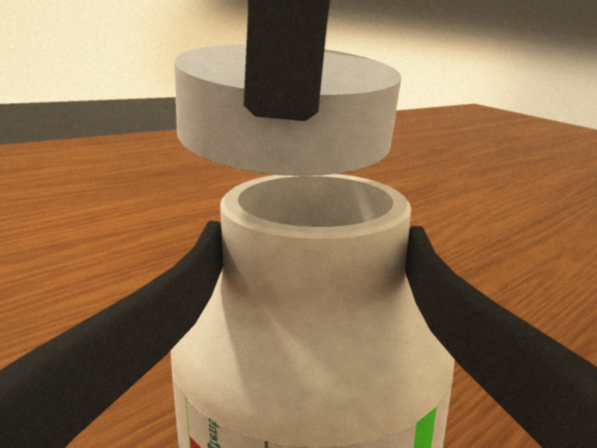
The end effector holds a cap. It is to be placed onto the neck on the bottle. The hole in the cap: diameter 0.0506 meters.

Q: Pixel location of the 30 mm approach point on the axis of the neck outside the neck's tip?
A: (318,80)
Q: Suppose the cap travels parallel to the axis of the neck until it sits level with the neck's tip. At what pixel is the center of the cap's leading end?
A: (284,196)
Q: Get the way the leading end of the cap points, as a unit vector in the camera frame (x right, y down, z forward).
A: [-0.07, 0.88, 0.47]
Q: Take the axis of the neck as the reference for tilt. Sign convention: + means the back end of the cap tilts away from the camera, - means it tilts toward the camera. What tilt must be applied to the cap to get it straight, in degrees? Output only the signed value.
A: +6
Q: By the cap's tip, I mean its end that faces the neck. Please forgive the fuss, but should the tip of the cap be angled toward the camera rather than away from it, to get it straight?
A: Yes
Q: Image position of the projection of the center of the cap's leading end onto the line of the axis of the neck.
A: (316,135)
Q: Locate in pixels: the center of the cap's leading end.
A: (284,134)
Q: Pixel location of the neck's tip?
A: (315,198)
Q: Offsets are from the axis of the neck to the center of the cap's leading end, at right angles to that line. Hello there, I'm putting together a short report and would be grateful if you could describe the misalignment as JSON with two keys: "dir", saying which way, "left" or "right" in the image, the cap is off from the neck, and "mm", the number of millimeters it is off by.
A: {"dir": "left", "mm": 8.1}
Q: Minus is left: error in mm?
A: -8.1 mm
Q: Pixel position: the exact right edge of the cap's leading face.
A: (389,142)
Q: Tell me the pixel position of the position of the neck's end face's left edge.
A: (225,196)
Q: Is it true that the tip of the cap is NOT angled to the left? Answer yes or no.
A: no
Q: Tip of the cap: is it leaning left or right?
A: Left.
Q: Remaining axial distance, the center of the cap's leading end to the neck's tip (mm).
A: 16.6 mm
